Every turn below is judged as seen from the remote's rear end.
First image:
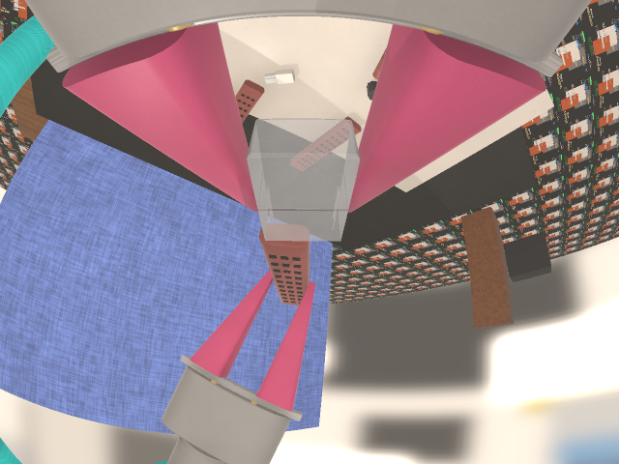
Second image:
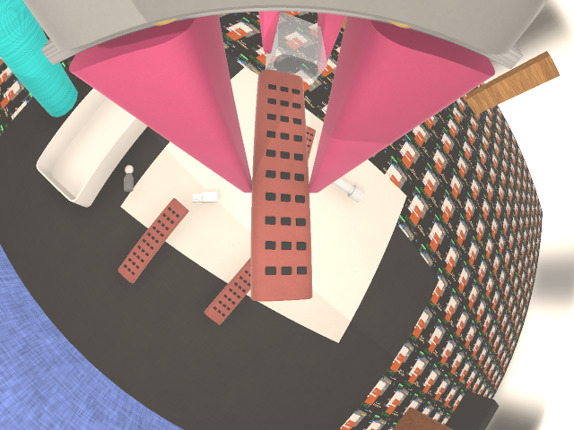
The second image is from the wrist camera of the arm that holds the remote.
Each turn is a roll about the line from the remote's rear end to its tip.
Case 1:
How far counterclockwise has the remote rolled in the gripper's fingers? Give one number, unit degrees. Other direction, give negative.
-17

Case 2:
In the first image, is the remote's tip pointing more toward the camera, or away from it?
Toward
